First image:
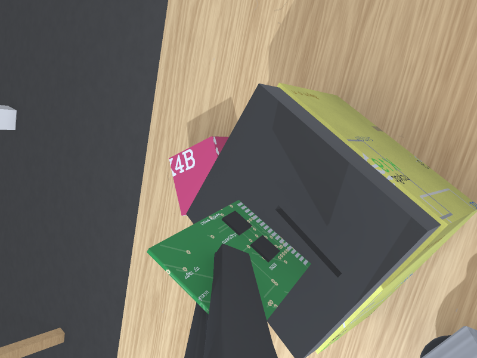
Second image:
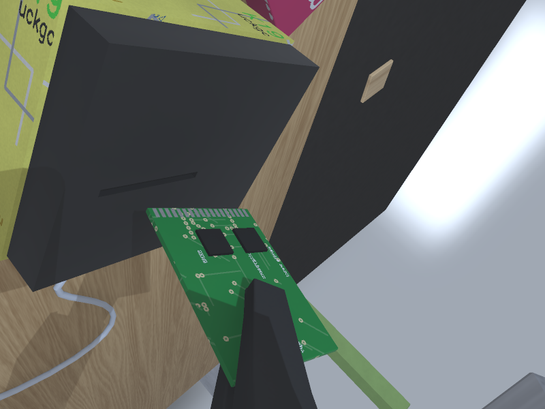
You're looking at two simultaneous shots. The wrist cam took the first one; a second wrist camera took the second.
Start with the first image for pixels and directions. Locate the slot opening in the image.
x=306, y=239

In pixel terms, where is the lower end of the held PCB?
x=273, y=232

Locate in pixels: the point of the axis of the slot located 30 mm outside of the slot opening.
x=261, y=253

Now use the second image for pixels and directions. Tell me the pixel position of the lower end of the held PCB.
x=200, y=209

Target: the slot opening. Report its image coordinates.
x=153, y=183

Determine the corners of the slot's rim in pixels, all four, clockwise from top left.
x=100, y=190, x=197, y=171, x=194, y=177, x=97, y=197

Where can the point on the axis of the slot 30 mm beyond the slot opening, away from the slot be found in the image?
x=214, y=247

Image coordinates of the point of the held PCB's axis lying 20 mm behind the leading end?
x=228, y=257

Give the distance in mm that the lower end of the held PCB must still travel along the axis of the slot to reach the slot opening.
15 mm

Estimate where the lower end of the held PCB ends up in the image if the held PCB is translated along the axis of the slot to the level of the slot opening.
x=171, y=179

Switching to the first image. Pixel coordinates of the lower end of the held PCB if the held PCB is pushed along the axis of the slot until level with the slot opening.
x=294, y=226

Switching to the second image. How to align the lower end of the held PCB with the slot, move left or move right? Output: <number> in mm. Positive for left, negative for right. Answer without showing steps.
5

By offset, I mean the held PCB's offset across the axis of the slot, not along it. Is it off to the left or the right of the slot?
right

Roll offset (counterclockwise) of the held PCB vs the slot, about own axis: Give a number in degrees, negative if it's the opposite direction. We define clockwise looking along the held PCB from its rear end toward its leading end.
-1

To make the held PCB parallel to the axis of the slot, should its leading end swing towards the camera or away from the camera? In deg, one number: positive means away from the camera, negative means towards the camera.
-11

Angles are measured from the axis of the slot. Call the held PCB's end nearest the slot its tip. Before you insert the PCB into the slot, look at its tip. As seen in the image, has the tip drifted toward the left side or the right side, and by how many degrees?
The right side, 12 degrees

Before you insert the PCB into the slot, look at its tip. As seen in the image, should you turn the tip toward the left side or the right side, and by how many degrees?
The left side, 12 degrees

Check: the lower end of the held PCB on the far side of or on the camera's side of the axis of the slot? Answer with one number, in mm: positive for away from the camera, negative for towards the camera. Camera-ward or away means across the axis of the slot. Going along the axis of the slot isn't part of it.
6
